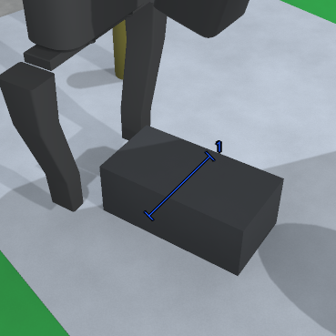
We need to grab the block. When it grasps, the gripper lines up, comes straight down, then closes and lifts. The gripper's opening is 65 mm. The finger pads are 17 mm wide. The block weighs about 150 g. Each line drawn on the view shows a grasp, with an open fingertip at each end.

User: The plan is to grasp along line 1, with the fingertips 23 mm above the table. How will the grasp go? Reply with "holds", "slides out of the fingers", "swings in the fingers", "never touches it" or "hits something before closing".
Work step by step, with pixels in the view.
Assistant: Open fingertips: (148, 215) and (209, 156)
Way in: clear.
The fingers overlap it by 13 mm from their tips.
Width at the pads: 49 mm
Once gripped, the pads press on it head-on.
Weight: about 150 g
Center of mass: (189, 195), 6 mm horizontally from the middle of where it's gripped
The pads can hold that.
Answer: holds
